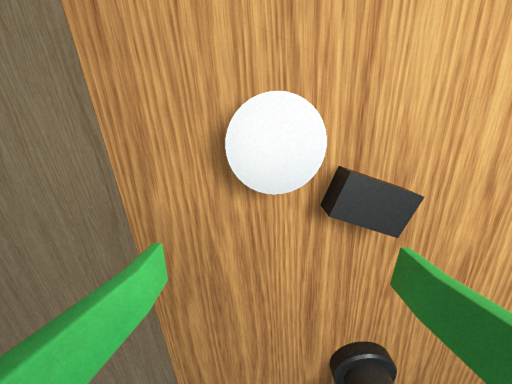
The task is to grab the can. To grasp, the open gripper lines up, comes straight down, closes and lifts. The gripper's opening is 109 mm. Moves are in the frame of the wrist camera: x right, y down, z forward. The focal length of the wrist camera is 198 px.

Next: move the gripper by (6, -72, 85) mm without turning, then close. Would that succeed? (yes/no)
yes
